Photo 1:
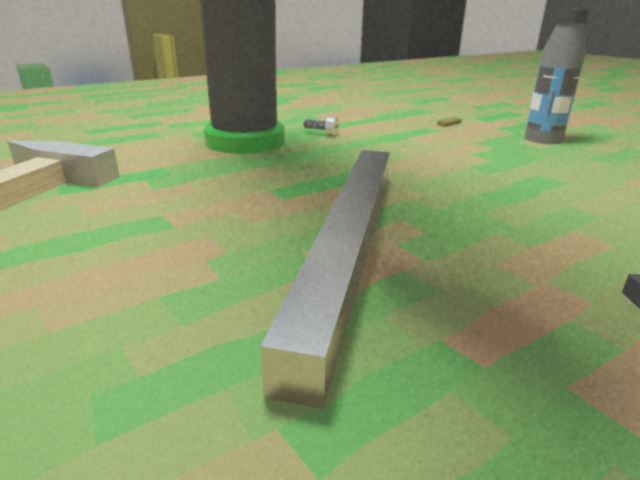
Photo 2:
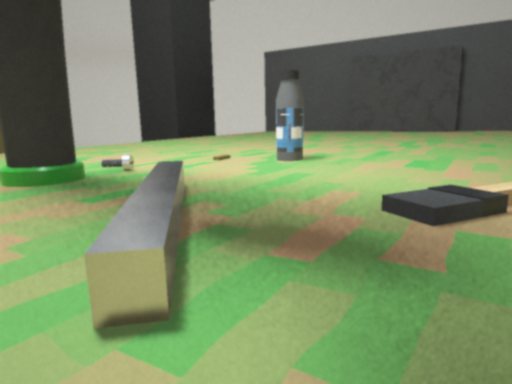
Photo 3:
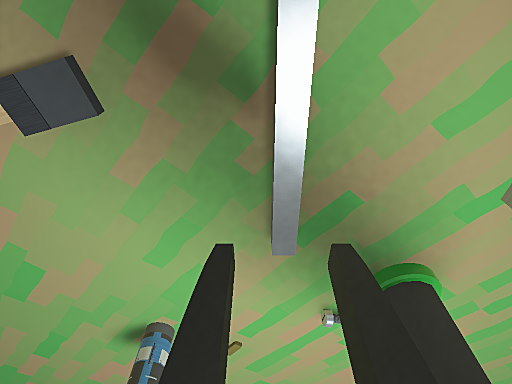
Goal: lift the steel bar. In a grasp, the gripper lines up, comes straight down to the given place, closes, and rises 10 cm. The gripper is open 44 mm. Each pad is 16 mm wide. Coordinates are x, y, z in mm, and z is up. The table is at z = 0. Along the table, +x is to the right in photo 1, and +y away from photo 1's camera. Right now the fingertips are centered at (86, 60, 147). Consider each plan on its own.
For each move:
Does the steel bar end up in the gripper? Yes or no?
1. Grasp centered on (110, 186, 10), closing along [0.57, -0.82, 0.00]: No
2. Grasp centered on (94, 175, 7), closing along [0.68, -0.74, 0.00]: No
